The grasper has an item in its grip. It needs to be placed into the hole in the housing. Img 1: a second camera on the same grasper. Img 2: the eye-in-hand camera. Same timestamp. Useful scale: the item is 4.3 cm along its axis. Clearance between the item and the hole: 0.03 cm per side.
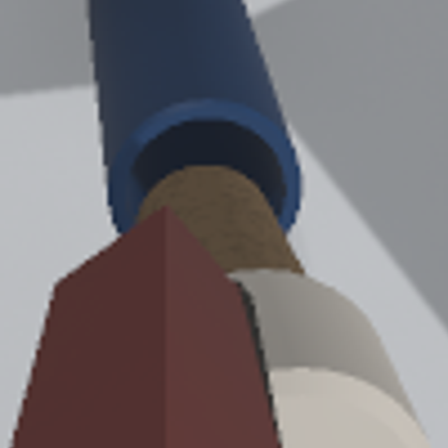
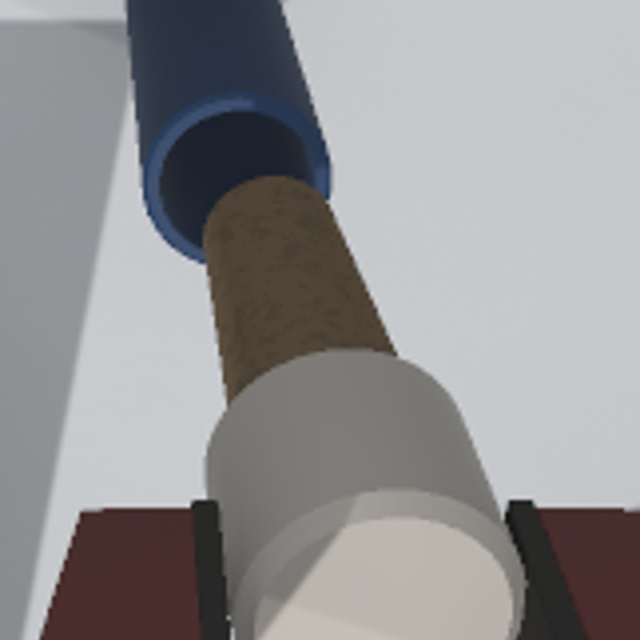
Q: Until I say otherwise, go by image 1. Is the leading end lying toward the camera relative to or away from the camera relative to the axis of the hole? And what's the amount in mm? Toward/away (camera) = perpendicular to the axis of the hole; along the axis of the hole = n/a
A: toward, 1.4 mm
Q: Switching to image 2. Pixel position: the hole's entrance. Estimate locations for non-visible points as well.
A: (237, 184)
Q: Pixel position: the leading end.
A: (269, 236)
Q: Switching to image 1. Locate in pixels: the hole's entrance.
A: (205, 193)
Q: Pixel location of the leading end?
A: (204, 230)
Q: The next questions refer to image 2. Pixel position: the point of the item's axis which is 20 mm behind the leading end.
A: (314, 389)
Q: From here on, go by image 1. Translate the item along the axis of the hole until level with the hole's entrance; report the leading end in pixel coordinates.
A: (193, 178)
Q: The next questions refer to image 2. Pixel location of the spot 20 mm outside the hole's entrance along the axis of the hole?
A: (261, 304)
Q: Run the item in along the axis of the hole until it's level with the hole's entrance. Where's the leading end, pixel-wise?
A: (258, 184)
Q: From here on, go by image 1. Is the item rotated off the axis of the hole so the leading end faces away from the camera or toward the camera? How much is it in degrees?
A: away, 3.8°
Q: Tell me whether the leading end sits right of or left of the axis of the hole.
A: left
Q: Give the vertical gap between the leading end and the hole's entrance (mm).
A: 9.4 mm
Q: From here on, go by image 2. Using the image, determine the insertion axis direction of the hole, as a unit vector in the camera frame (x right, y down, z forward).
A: [-0.03, -0.45, 0.89]
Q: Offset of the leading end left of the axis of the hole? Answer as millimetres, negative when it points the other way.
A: -1.5
